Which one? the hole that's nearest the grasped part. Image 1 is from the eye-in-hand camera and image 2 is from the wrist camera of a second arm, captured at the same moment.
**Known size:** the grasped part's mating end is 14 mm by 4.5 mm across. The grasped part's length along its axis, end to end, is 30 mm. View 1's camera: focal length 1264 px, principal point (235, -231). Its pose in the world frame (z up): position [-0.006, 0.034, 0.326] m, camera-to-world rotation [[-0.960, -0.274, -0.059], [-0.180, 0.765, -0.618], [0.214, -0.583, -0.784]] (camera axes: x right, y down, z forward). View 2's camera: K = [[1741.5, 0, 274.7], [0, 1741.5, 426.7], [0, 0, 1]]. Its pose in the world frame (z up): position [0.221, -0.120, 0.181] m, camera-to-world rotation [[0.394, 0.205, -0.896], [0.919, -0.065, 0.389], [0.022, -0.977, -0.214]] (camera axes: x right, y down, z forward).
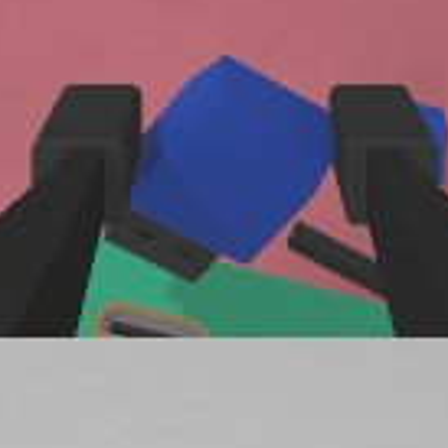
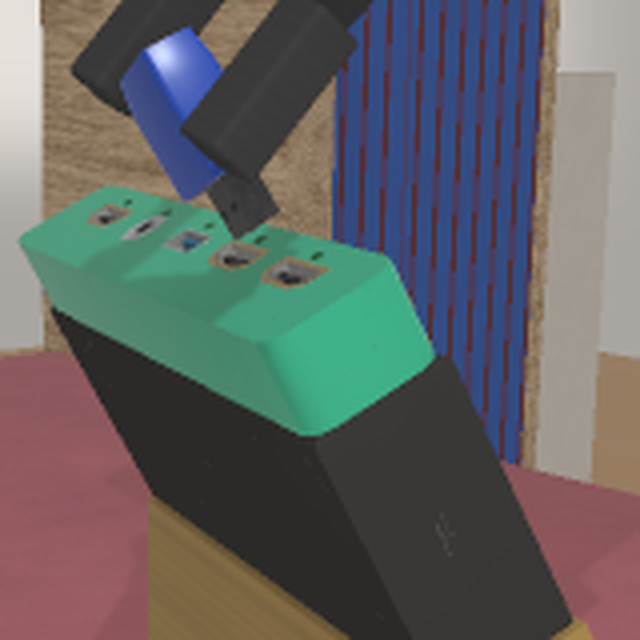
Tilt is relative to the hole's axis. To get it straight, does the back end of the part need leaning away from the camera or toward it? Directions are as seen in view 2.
Toward the camera

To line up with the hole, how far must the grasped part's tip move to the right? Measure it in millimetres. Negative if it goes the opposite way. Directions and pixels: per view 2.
1.7

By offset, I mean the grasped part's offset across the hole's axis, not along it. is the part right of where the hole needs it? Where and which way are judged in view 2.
no

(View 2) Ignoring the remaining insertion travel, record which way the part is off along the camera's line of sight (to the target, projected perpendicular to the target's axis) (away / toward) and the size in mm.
Toward, 4.4 mm

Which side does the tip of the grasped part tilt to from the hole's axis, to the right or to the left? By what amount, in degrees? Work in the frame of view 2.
4° right

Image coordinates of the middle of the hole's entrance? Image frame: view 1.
(154, 330)

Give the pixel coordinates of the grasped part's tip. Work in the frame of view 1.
(149, 250)

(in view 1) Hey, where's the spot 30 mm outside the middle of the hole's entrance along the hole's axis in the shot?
(214, 161)

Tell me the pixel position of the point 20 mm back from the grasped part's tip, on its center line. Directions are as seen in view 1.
(233, 156)

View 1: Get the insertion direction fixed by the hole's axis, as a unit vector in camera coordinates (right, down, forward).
[-0.28, 0.88, 0.38]

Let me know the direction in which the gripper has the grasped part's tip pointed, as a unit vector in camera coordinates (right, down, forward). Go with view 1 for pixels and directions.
[-0.56, 0.74, 0.37]

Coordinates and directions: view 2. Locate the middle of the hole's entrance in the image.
(290, 273)

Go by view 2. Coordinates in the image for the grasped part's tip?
(255, 227)

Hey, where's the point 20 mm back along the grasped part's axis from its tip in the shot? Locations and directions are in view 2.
(187, 113)

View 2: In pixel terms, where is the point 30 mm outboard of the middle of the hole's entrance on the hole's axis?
(205, 102)

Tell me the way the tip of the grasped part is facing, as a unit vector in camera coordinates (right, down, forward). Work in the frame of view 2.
[0.51, 0.86, 0.07]

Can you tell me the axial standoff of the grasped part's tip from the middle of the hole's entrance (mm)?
10.4

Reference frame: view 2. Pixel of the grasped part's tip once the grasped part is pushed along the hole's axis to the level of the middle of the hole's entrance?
(284, 286)

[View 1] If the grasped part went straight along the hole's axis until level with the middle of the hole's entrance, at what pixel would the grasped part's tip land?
(130, 306)

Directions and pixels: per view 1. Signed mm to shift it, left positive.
-4.1 mm
